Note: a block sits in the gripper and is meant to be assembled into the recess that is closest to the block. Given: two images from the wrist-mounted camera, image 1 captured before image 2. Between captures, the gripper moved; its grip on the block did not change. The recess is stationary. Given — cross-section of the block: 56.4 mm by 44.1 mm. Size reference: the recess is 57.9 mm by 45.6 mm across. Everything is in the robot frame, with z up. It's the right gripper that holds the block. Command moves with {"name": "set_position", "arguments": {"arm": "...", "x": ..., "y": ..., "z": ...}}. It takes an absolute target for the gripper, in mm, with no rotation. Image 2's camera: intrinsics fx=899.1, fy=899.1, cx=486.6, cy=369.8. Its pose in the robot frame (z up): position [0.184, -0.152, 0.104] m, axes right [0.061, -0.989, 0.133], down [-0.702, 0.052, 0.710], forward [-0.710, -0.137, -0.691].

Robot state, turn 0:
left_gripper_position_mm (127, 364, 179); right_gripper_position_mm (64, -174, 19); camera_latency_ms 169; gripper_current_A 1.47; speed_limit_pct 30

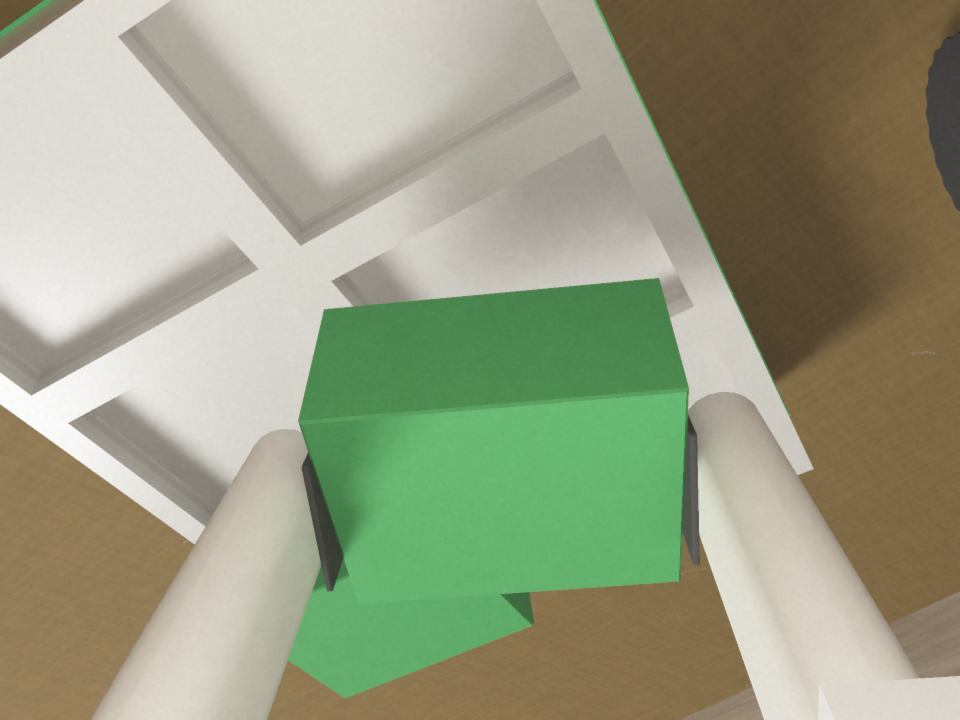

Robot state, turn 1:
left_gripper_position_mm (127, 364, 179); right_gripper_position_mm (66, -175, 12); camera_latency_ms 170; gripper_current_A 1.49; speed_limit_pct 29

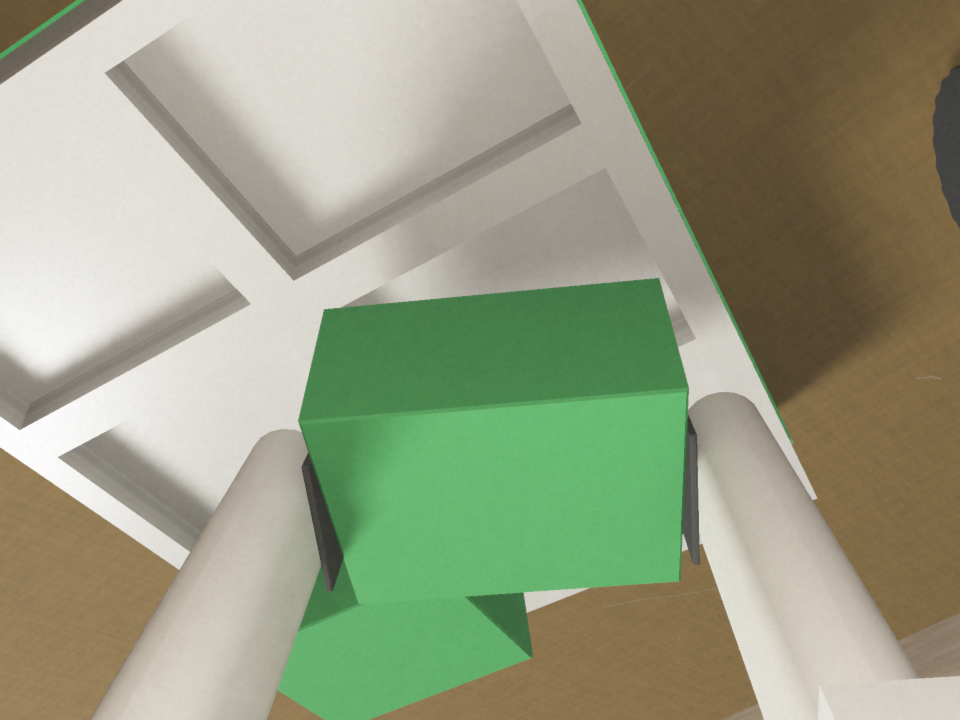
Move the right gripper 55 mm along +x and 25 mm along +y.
{"name": "set_position", "arguments": {"arm": "right", "x": 121, "y": -150, "z": 12}}
